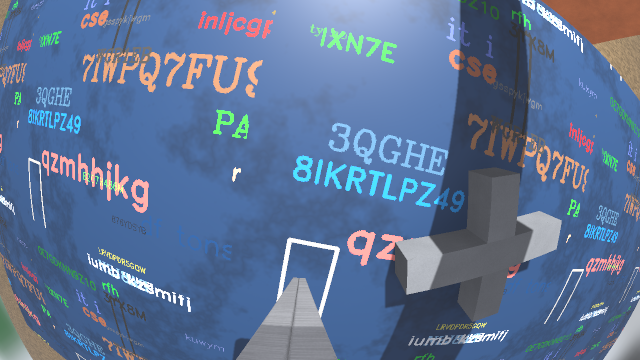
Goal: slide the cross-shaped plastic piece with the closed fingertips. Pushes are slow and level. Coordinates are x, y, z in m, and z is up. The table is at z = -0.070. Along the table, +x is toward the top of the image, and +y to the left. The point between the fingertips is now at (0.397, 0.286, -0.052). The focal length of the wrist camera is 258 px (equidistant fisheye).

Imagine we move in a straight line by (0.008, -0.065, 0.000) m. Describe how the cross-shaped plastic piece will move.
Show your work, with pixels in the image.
The push goes from (299, 287) to (427, 267).
In the image, it goes mostly right.
The center of mass is at (488, 248). Projected to the push's height, it's at (494, 252).
The push's line passes through the center of mass.
Pushing right, through the center of mass, slides it with almost no turn.
Answer: It slides along with almost no turn.

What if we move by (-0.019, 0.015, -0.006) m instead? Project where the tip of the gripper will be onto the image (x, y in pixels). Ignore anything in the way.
(274, 307)

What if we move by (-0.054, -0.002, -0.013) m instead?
(306, 341)

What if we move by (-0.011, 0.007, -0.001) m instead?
(286, 301)

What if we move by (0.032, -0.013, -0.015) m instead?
(325, 217)
